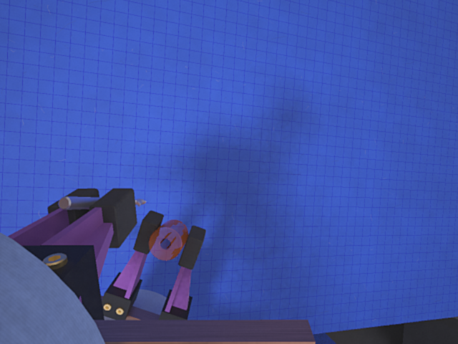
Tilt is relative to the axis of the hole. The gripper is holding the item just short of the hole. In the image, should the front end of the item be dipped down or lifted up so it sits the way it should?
up
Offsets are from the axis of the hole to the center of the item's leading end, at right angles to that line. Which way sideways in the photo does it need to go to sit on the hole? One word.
right
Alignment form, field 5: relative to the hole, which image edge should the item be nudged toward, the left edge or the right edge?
Right edge
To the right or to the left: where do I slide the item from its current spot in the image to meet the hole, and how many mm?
To the right, 12 mm
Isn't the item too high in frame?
Yes
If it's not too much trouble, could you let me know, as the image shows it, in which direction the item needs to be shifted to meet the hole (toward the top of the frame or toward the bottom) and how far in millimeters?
Toward the bottom of the frame, 23 mm
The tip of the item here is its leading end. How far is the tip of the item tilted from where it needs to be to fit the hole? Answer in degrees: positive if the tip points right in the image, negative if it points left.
+5°
